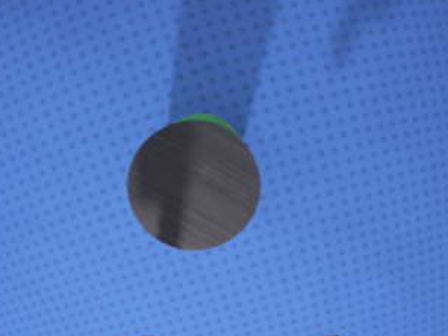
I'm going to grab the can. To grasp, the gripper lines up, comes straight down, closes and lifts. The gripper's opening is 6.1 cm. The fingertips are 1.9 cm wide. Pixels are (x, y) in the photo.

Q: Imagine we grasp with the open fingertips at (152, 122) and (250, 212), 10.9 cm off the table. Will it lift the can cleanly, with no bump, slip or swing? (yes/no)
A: yes
